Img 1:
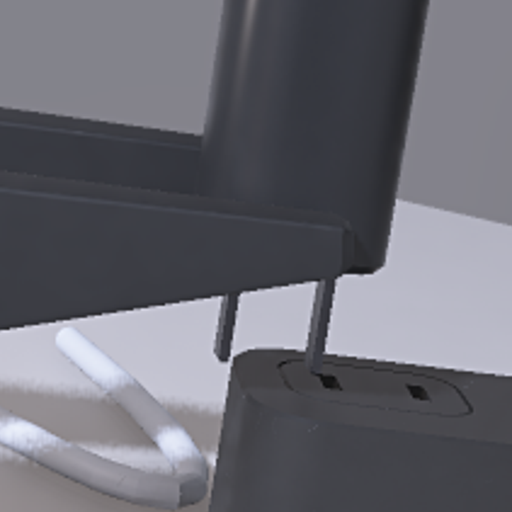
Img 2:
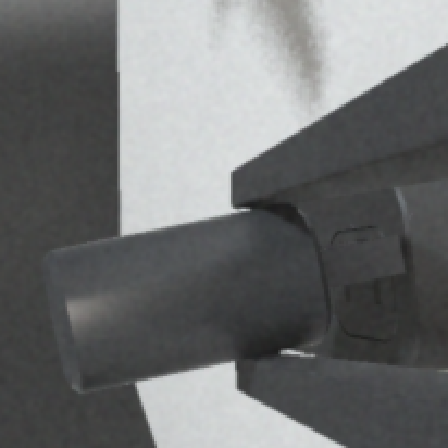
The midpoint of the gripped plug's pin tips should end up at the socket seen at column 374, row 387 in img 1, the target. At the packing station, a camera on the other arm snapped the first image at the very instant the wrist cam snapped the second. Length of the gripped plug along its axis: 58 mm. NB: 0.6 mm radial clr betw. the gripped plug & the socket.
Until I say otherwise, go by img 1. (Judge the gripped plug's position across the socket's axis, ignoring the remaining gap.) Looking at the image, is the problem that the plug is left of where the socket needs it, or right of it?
It's left of it.

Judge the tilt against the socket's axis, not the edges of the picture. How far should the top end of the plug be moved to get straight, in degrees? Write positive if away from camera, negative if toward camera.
-5°

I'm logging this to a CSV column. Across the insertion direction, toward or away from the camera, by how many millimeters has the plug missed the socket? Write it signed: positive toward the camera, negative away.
8.4

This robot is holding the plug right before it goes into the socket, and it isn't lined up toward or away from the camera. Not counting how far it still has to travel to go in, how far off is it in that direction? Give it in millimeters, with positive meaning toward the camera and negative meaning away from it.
+8.4 mm

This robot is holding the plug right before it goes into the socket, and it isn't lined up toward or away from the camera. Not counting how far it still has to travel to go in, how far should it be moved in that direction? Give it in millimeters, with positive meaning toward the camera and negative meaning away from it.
-8.4 mm
